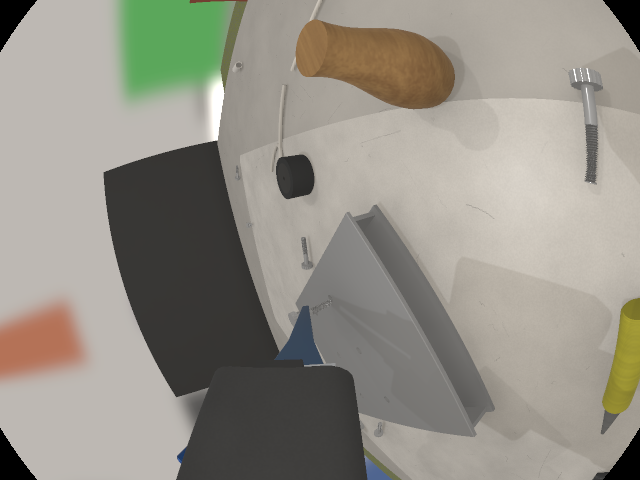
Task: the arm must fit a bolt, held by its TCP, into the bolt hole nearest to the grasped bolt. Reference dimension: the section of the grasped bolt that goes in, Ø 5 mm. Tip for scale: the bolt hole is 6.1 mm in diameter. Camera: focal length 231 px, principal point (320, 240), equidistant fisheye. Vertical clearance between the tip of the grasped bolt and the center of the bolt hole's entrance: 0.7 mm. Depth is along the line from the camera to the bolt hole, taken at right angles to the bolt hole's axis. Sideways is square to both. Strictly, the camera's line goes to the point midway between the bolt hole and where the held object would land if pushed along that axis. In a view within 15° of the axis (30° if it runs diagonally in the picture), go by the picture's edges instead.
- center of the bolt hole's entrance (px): (330, 298)
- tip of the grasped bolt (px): (330, 302)
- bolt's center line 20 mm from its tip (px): (308, 313)
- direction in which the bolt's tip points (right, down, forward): [0.81, -0.28, 0.51]
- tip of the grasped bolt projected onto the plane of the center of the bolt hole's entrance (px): (330, 301)
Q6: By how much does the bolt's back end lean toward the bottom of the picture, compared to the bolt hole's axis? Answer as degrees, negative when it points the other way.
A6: +1.9
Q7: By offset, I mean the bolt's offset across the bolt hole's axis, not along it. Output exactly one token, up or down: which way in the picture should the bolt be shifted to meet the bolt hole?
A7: up
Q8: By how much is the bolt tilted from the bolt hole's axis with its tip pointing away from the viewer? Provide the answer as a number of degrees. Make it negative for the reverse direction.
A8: +4.3
